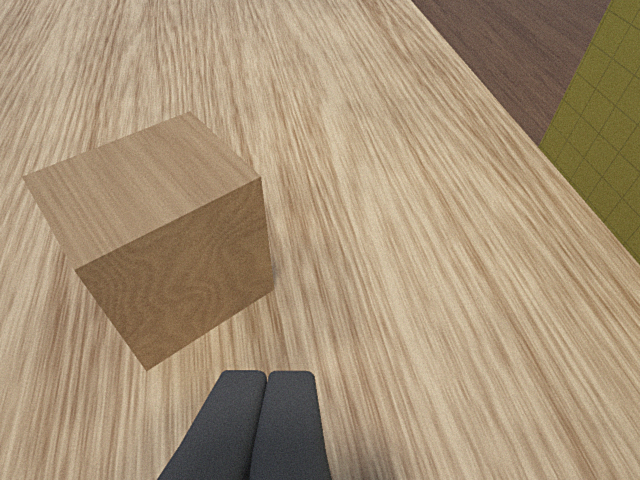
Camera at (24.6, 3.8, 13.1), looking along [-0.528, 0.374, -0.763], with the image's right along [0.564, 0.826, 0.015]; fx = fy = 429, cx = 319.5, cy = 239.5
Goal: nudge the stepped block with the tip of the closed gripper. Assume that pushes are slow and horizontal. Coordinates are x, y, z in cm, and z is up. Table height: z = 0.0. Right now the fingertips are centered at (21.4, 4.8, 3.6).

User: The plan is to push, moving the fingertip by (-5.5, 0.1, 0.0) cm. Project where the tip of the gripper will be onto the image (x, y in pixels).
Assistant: (173, 249)

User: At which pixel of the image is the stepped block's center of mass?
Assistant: (157, 232)

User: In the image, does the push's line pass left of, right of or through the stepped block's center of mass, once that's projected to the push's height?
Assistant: Through it

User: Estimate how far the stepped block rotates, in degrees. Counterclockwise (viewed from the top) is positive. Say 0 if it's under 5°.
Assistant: 0
